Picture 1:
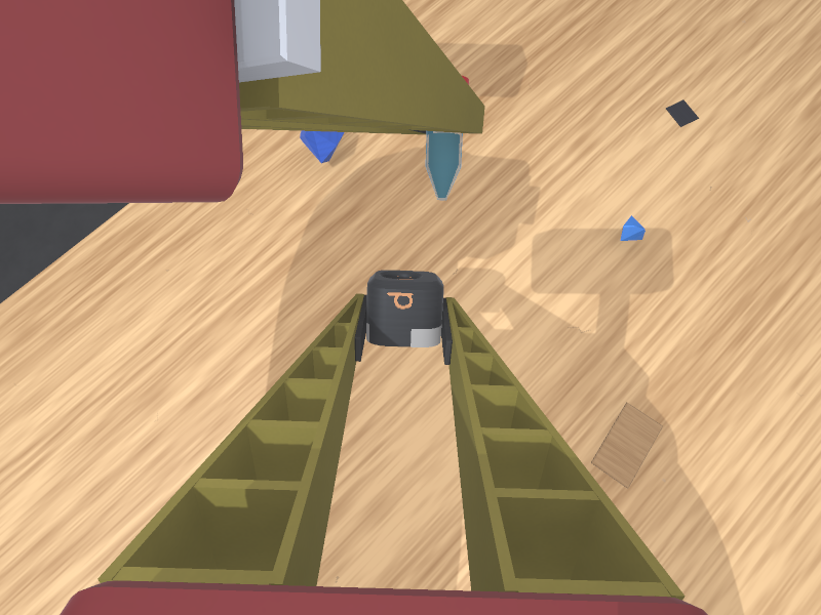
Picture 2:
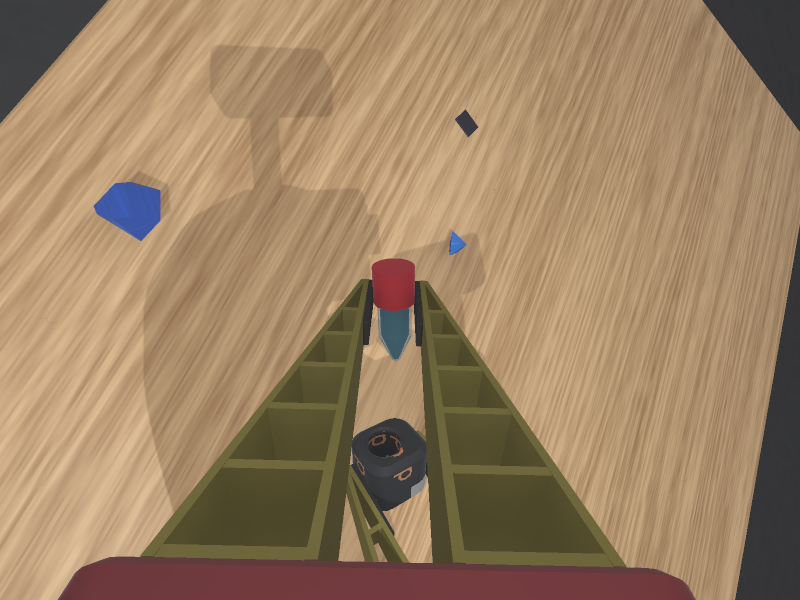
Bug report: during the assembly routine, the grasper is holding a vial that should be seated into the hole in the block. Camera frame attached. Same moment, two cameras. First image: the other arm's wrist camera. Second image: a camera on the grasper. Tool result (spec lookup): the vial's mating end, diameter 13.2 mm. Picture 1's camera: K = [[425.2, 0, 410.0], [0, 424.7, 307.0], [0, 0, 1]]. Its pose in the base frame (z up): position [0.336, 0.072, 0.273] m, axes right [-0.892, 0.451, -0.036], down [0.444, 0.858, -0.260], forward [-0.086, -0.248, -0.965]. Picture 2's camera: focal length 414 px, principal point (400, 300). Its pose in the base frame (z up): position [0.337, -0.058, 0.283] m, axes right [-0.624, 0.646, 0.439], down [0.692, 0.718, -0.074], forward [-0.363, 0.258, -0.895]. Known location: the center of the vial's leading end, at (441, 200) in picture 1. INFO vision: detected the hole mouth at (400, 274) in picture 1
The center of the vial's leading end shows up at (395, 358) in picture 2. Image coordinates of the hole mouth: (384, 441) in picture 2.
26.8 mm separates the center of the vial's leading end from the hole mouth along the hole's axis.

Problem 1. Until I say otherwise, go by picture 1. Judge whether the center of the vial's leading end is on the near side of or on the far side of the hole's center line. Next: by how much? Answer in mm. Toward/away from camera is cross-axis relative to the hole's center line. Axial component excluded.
14.1 mm to the far side
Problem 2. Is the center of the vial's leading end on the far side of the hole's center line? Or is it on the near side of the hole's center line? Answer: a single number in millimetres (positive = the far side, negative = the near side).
14.1
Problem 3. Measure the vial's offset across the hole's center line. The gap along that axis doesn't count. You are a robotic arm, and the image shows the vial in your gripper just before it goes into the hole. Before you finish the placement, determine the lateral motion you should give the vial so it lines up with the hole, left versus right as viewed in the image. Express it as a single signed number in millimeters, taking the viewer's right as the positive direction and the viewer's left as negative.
-13.9 mm
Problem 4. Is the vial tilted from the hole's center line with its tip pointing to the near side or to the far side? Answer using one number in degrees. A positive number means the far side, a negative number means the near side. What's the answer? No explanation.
-2
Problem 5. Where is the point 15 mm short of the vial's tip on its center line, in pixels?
(443, 158)
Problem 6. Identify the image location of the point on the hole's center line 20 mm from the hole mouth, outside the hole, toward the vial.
(402, 218)
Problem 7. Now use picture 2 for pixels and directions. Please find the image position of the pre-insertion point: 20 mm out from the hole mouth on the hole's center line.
(383, 403)
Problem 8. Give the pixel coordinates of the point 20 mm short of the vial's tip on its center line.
(394, 316)
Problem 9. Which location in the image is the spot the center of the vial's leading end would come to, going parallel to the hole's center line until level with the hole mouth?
(395, 407)
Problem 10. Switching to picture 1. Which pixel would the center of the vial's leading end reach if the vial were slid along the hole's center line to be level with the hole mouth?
(437, 269)
